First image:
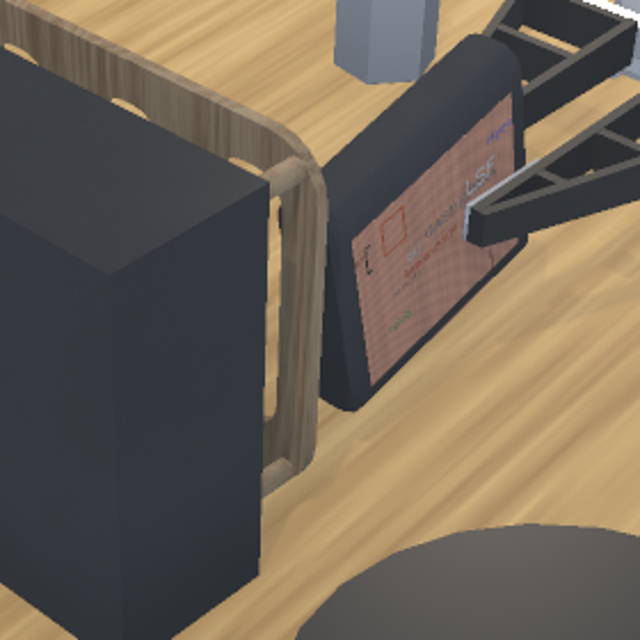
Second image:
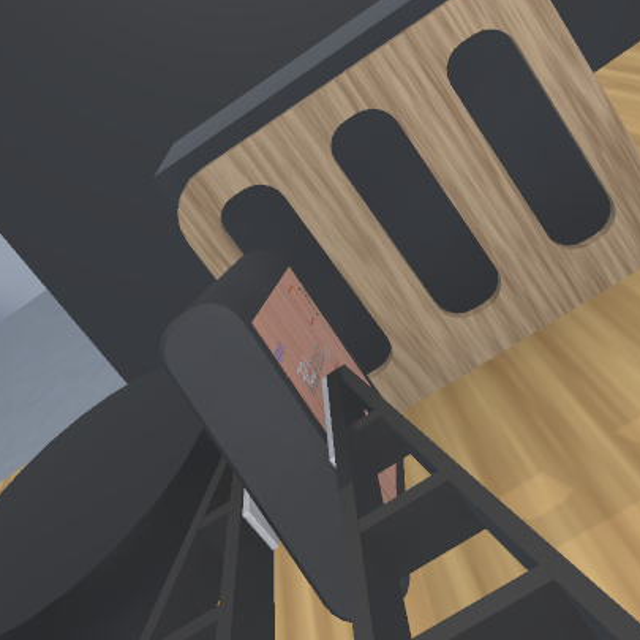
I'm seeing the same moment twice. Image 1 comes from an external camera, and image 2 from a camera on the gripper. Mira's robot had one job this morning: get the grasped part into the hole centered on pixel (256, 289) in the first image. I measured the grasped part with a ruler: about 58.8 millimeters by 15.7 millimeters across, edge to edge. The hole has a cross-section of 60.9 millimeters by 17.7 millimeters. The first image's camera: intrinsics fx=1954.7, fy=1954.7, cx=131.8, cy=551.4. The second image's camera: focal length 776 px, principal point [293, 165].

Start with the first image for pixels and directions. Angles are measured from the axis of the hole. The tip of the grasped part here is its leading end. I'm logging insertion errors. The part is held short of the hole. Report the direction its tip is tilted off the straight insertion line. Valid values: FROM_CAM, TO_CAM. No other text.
FROM_CAM

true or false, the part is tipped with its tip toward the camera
false

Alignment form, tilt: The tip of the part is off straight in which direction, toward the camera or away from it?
The tip is off straight by 10° away from the camera.

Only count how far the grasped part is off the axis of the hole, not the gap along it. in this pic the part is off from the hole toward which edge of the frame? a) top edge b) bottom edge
b

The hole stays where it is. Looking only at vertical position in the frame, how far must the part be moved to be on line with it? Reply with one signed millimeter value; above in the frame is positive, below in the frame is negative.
+11.1 mm

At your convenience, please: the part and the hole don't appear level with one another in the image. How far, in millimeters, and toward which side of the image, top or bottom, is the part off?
Toward the bottom, 11.1 mm

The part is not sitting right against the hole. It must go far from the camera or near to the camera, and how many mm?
Near to the camera, by 3.9 mm.

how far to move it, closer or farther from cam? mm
closer, 3.9 mm

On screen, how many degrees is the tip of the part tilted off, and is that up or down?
10°, down

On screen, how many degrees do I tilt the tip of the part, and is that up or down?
10°, up
